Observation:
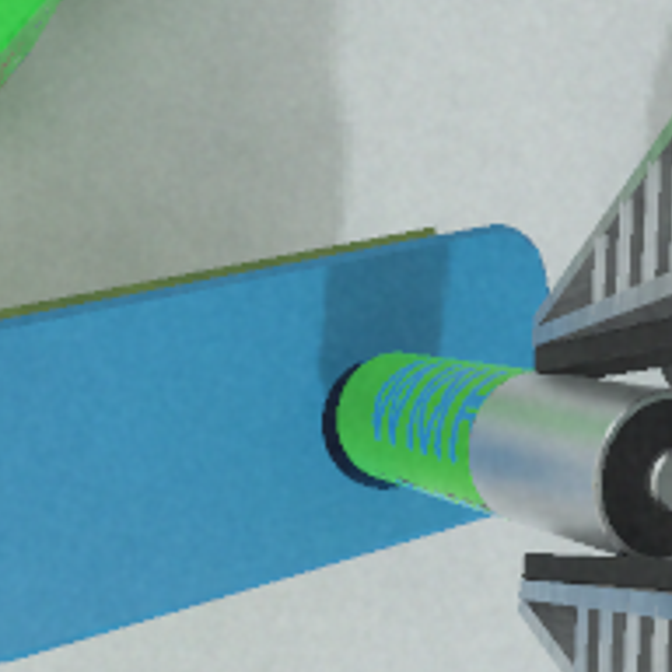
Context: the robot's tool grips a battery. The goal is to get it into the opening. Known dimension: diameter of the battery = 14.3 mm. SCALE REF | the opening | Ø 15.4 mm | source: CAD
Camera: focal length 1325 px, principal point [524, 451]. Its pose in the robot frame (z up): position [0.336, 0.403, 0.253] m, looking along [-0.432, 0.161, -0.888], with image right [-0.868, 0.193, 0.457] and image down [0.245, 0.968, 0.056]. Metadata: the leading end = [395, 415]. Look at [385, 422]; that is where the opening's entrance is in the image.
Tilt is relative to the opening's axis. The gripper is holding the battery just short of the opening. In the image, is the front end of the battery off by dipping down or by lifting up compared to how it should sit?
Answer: up
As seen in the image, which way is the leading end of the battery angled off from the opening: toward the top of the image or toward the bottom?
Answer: top
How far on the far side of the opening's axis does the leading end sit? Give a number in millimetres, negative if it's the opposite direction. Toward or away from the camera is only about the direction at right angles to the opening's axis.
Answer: -1.1
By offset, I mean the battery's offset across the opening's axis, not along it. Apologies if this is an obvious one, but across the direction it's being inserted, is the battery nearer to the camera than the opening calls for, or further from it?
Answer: nearer
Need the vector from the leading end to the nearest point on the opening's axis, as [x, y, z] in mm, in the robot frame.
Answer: [-0.7, 1.2, 0.0]
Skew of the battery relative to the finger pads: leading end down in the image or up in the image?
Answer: up
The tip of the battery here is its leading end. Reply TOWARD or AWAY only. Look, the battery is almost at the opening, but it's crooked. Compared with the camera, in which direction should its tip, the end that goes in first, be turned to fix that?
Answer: AWAY
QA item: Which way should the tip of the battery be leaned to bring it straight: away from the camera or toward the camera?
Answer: The tip should be leaned 5° away from the camera.
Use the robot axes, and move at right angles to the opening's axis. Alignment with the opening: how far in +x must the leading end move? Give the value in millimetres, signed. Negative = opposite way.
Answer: -0.7
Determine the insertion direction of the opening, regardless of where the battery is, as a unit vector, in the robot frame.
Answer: [0.00, 0.00, -1.00]
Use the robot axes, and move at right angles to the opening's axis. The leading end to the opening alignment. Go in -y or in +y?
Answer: +y
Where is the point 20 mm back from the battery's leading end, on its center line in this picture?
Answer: [483, 436]
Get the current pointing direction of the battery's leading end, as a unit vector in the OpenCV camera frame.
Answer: [-0.52, -0.12, 0.84]
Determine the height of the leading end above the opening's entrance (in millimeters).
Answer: 5.4
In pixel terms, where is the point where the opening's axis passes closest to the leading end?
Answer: [403, 424]
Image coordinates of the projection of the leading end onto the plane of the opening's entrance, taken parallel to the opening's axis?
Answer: [377, 414]
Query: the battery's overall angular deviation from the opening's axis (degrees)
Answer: 6
